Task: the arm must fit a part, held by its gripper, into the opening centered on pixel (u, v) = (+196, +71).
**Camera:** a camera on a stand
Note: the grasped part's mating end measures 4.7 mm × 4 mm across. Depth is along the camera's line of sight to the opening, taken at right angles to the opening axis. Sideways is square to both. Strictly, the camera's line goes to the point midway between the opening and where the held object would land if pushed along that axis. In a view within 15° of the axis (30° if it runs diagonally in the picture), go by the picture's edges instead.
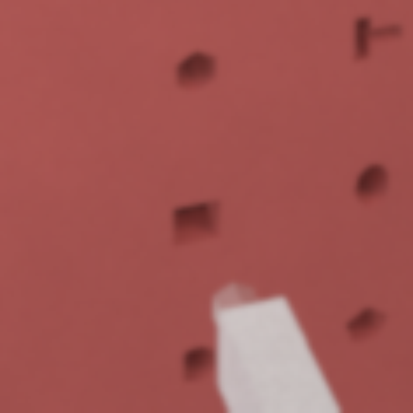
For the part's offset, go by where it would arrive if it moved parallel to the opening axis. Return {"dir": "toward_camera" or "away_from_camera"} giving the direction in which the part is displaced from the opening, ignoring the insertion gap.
{"dir": "away_from_camera"}

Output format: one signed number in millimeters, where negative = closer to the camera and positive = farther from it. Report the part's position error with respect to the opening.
5
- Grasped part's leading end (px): (232, 300)
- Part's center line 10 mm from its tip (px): (265, 373)
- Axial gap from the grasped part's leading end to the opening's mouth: 27 mm
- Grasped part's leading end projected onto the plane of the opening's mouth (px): (154, 130)
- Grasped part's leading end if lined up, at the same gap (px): (279, 236)
